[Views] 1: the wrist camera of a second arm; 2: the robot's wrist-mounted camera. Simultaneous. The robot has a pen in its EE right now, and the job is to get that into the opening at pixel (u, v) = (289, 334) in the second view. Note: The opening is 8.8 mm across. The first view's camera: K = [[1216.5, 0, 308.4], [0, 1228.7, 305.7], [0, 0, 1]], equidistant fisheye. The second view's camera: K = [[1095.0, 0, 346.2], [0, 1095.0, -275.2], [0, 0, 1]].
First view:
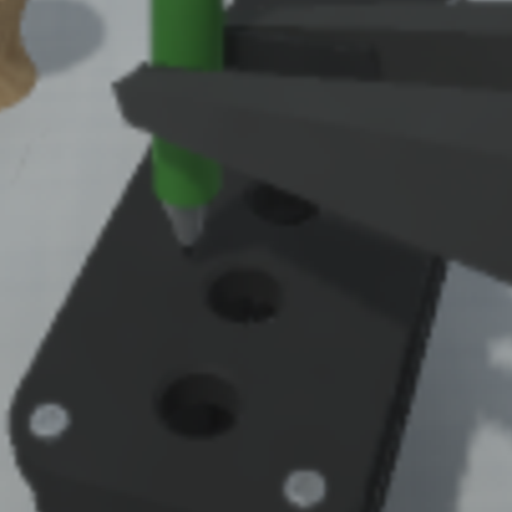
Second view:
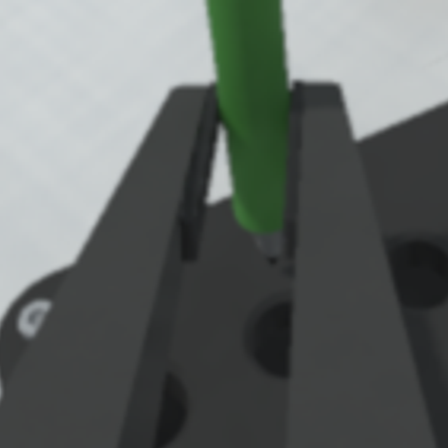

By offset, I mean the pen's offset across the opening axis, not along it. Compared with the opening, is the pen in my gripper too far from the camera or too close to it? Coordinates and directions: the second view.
It's too far from the camera.
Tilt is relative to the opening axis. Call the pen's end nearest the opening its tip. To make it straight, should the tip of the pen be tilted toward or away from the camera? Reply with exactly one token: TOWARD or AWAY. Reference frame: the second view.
TOWARD
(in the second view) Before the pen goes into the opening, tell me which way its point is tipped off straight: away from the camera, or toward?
Away
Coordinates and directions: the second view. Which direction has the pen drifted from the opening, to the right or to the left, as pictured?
It has drifted to the left.
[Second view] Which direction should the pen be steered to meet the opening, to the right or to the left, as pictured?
It should be steered to the right.
